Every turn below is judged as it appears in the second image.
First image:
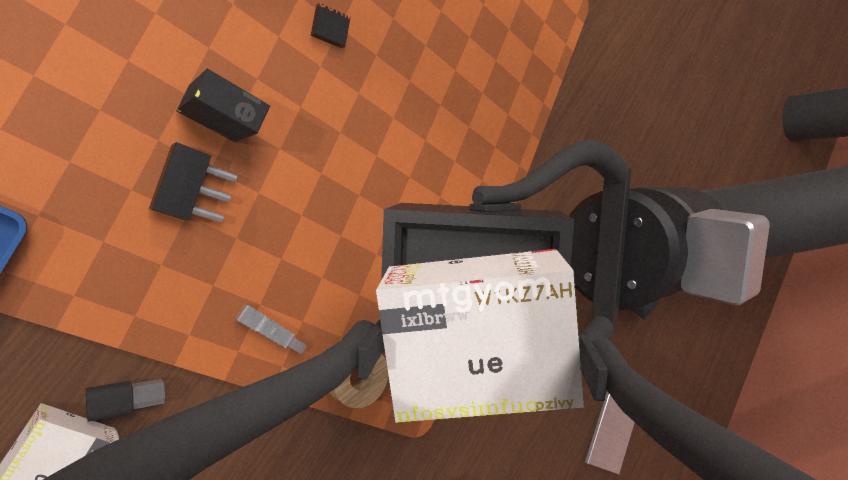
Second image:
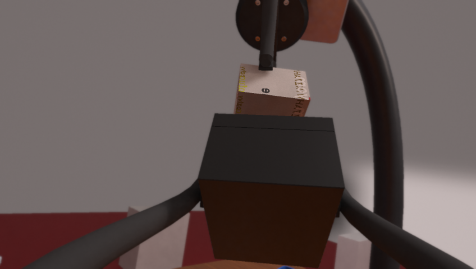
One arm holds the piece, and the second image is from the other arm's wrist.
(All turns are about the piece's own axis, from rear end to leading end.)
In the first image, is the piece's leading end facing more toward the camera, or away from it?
Away
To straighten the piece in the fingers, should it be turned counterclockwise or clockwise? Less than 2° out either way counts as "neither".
Counterclockwise
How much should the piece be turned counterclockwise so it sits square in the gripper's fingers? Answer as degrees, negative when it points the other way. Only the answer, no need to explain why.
9
